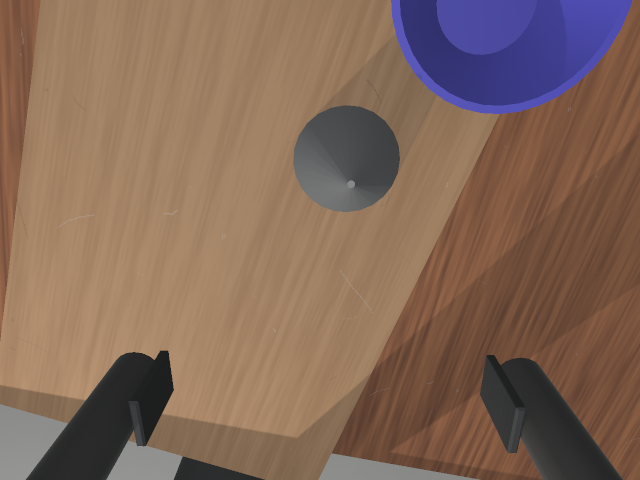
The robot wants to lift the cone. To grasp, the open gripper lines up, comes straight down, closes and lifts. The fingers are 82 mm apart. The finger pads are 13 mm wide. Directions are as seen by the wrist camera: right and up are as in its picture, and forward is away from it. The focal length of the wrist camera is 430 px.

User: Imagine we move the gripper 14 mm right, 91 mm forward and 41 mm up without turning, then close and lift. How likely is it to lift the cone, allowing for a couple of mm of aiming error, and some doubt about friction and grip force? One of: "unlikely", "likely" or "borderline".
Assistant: unlikely

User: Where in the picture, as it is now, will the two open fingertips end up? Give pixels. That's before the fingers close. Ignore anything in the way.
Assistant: (265, 227) and (438, 228)

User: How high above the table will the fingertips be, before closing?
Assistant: 37 mm

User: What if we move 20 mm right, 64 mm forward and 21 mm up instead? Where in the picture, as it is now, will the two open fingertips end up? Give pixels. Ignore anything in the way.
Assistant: (273, 273) and (472, 275)

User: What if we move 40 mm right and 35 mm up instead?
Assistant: (320, 237) and (633, 240)

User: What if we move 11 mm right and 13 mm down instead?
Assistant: (213, 418) and (524, 423)

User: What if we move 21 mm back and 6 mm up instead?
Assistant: (138, 373) and (519, 379)
